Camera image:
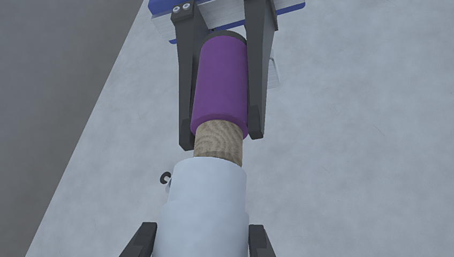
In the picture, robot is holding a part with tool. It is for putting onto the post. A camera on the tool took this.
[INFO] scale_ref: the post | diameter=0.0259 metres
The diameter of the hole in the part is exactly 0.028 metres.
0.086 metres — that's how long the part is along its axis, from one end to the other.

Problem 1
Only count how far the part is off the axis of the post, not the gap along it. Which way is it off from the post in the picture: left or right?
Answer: Left
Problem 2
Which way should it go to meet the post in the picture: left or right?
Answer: Right
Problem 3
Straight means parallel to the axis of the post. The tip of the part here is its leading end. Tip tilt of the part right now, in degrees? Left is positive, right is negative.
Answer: -2°
